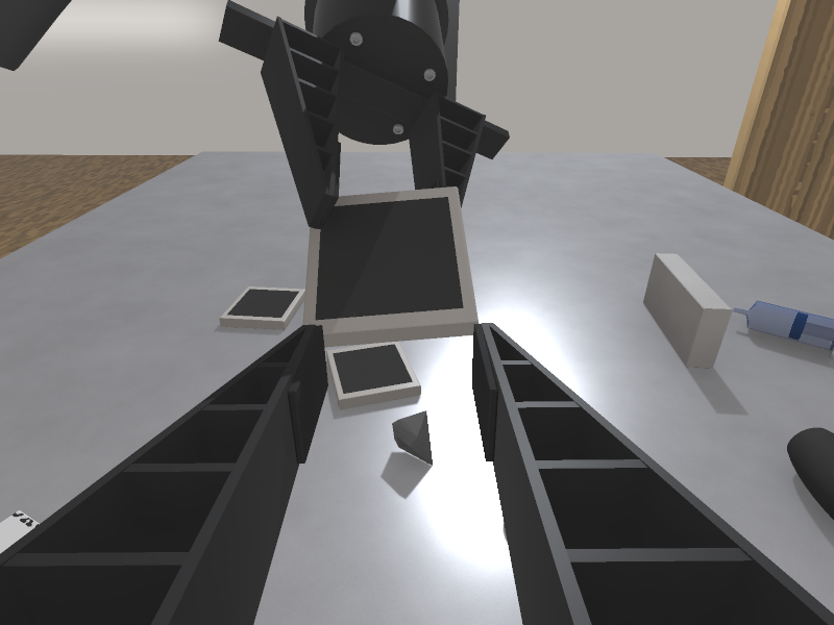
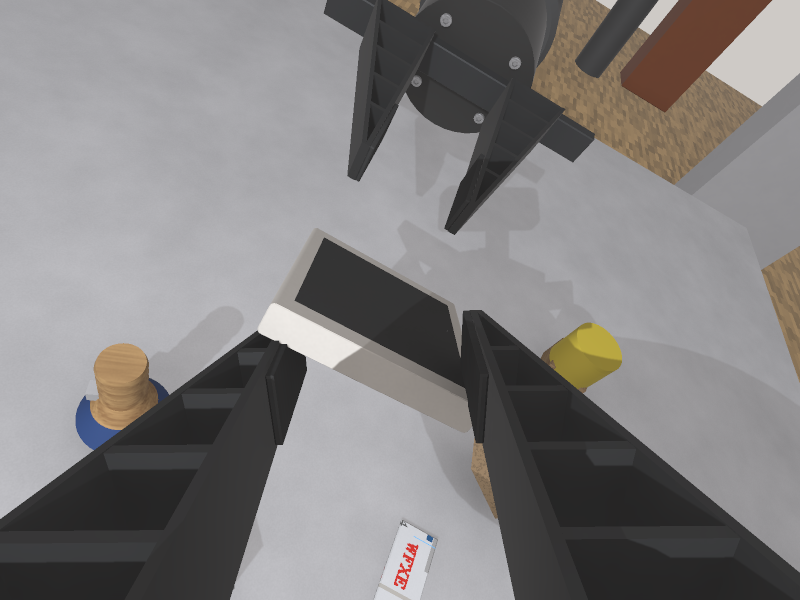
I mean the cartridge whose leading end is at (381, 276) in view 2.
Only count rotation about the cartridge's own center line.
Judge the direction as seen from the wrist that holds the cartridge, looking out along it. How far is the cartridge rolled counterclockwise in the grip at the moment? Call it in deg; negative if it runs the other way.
-31
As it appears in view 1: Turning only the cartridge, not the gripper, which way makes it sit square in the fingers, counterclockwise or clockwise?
Clockwise
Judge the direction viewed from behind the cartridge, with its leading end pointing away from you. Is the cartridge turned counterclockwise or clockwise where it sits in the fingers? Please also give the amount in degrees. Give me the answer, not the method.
Clockwise, 31°
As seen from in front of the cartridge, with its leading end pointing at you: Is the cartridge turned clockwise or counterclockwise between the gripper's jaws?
Counterclockwise
